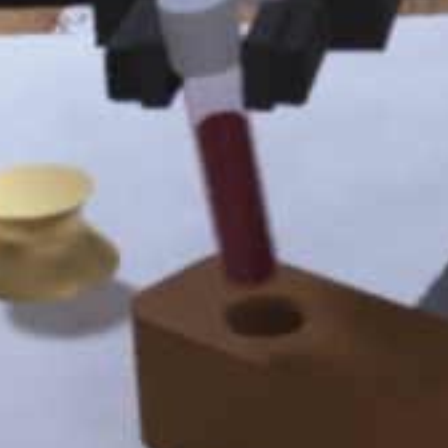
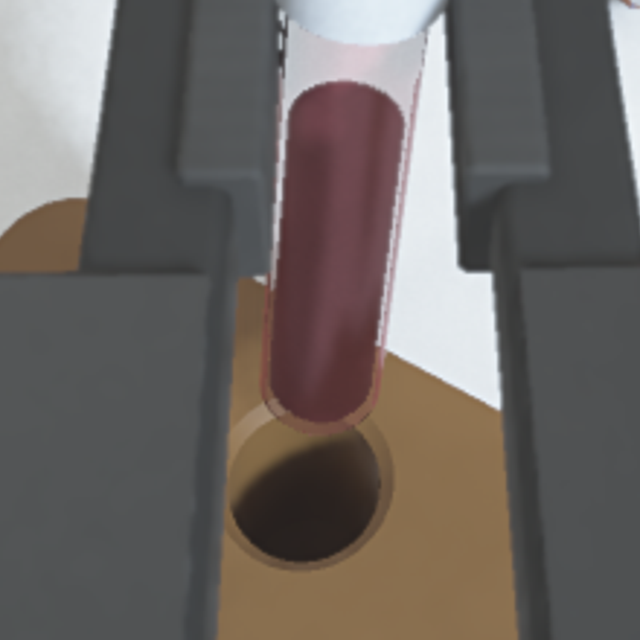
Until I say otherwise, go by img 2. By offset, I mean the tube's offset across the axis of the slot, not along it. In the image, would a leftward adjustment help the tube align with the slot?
Yes

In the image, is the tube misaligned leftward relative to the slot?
No

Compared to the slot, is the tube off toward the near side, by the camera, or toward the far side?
Toward the far side, 4.1 mm.

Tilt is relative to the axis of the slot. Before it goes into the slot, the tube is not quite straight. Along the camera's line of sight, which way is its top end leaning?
Away from the camera

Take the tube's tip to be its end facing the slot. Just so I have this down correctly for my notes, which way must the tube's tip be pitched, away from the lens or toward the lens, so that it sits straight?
Away

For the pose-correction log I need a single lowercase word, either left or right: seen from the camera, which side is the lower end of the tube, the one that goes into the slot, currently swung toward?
left

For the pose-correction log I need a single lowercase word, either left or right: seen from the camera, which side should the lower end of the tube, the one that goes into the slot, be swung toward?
right

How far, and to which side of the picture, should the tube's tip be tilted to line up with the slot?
6° to the right
